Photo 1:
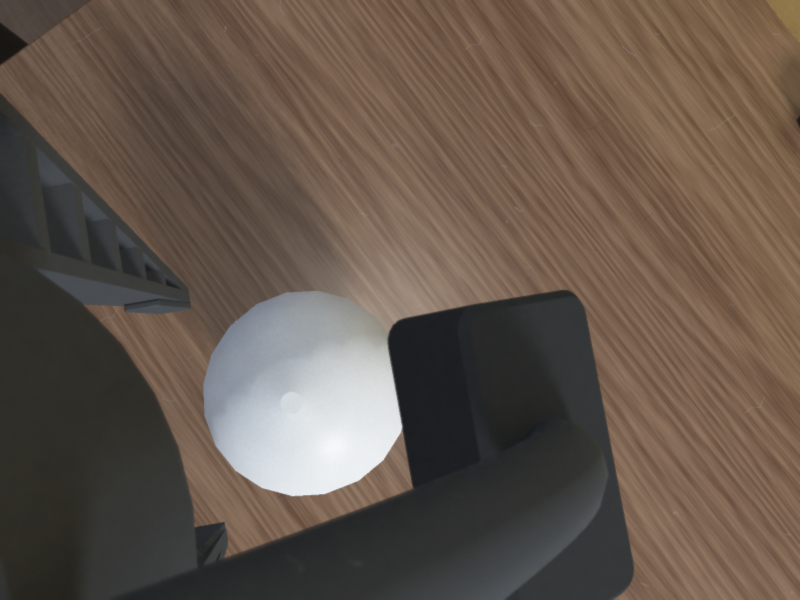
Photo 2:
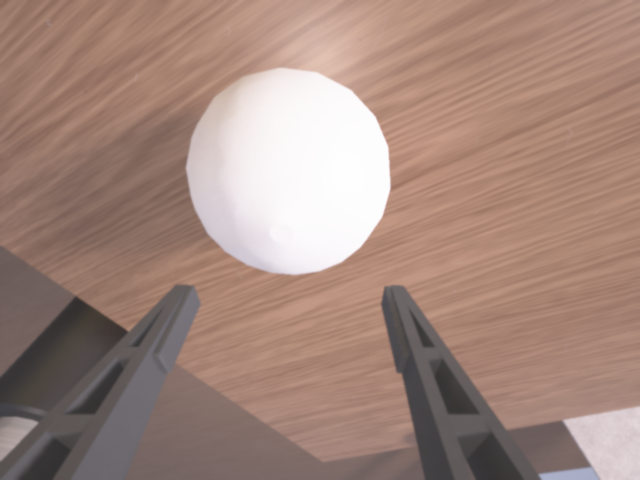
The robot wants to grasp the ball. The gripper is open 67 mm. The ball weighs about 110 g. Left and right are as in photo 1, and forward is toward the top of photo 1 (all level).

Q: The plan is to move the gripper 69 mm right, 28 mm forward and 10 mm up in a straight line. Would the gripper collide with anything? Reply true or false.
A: false
